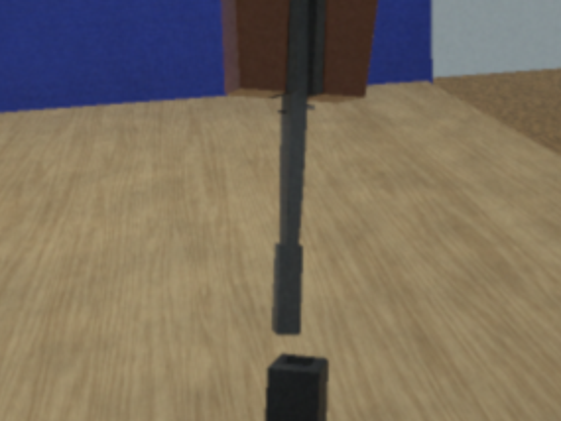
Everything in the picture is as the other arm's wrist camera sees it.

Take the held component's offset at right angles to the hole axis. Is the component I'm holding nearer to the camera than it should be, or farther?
It's farther than it should be.
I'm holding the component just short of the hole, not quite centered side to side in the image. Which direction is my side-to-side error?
Leftward.
